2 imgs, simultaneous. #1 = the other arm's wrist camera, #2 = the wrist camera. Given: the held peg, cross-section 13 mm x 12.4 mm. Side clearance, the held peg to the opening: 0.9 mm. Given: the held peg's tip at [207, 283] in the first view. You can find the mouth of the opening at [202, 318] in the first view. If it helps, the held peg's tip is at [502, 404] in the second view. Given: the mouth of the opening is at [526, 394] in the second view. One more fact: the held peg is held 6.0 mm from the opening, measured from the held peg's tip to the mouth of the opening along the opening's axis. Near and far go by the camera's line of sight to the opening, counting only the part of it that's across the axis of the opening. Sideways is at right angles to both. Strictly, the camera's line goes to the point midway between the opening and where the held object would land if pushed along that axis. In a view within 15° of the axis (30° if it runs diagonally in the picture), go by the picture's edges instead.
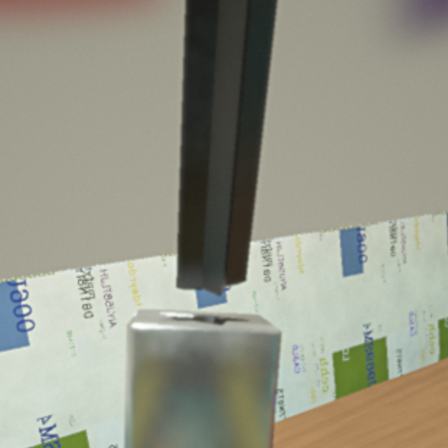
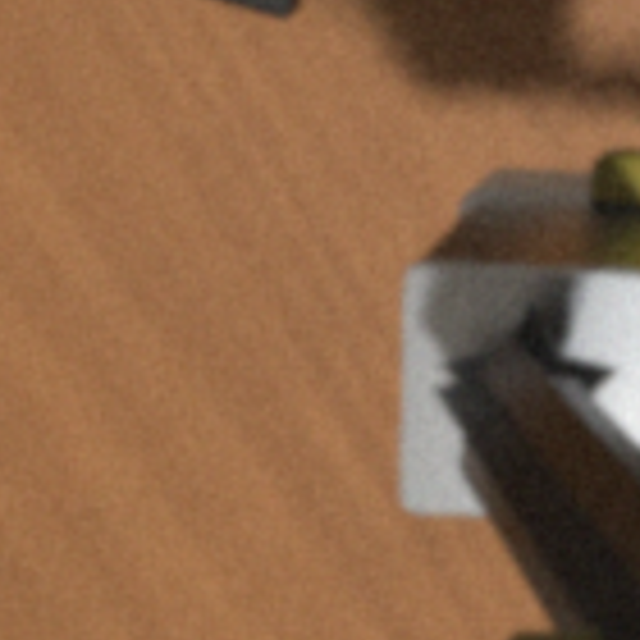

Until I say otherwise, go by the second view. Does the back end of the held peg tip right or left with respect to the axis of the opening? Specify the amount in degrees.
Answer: Right, 19°
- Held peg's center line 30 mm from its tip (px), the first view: [220, 92]
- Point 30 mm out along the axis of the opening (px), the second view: [476, 504]
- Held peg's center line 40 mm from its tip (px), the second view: [633, 574]
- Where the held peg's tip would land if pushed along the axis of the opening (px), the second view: [511, 386]
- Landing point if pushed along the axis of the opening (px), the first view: [205, 317]

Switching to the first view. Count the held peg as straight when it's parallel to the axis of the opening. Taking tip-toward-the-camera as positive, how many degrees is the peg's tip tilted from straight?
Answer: -20 degrees

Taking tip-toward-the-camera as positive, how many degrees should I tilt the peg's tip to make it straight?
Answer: 20 degrees
